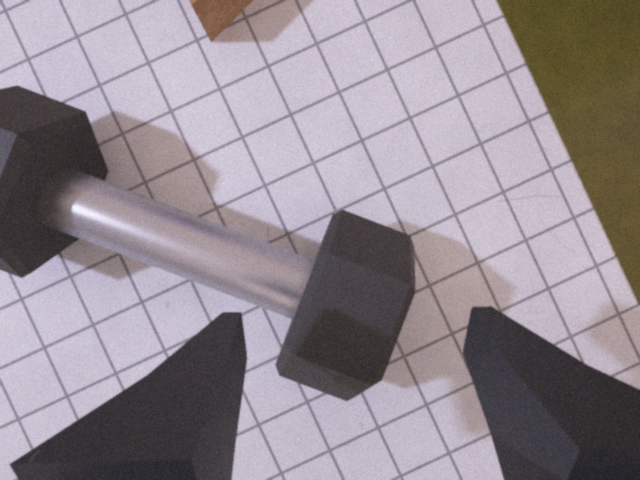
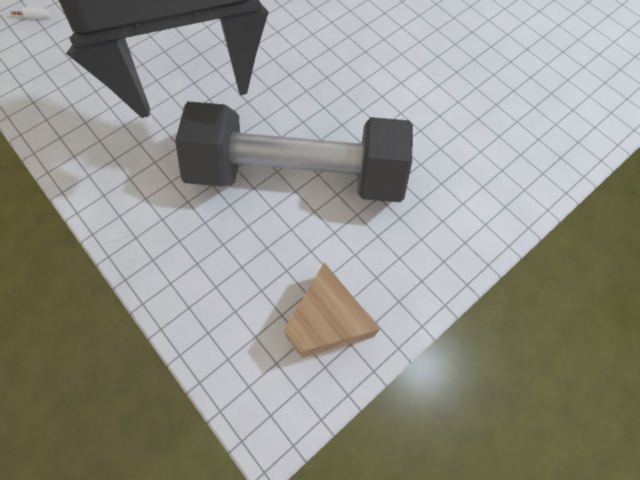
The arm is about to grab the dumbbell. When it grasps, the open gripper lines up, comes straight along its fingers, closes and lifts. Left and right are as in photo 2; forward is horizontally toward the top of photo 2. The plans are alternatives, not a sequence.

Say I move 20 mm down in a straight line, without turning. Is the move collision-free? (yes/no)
yes

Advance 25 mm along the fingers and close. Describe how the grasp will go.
It slips out of the fingers as they lift.

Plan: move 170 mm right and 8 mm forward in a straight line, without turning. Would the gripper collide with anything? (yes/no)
no

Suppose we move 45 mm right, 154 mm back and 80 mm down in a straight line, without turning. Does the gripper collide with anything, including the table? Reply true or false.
true

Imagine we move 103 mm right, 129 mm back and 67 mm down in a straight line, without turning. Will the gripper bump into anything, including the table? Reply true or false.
true
